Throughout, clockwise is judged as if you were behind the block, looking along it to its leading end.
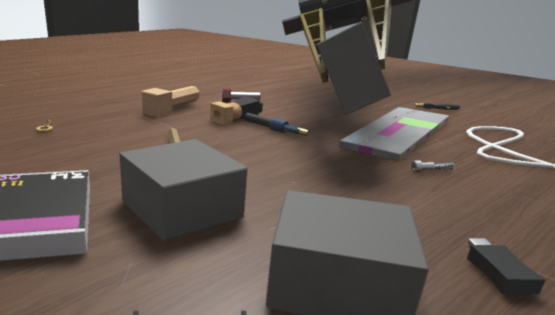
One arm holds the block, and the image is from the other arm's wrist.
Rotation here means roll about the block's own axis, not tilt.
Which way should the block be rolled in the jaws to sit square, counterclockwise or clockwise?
counterclockwise

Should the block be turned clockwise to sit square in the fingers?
no
